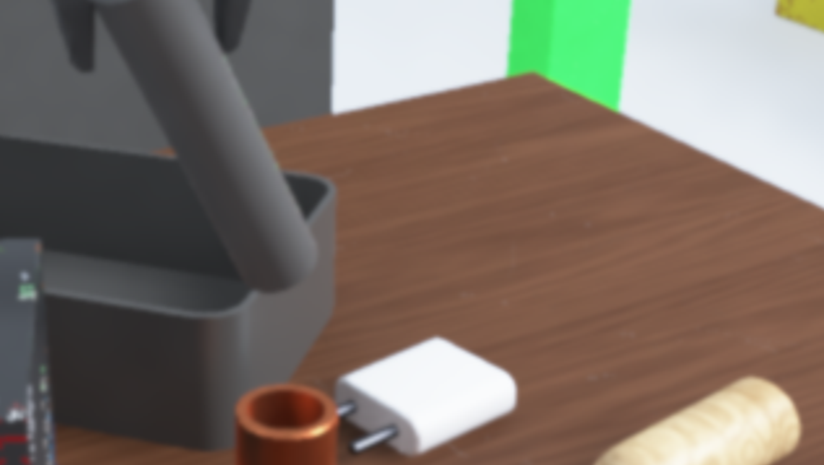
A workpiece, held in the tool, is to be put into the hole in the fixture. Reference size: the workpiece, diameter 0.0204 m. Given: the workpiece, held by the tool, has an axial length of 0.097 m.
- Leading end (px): (279, 262)
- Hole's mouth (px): (286, 409)
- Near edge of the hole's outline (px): (285, 430)
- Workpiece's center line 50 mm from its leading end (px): (208, 124)
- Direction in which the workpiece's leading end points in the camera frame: [0.38, 0.61, 0.69]
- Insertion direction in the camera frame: [0.02, 0.88, 0.47]

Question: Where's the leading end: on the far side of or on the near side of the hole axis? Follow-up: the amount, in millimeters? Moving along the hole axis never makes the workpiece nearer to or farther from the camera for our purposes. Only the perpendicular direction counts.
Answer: Far side, 5.4 mm

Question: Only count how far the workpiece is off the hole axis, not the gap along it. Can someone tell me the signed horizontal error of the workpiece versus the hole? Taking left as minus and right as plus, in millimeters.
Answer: -2.1 mm

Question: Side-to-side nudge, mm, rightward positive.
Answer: 2.1 mm

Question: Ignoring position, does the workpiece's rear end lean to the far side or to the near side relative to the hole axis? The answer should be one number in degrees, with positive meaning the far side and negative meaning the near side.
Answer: -21

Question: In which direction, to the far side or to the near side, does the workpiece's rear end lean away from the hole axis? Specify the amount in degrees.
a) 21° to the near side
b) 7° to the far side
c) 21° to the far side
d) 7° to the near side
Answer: a

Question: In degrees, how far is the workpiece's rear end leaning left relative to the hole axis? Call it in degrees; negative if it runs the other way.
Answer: 20

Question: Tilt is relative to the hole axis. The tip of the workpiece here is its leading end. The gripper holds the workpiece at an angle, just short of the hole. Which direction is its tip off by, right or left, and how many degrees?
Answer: Right, 20 degrees
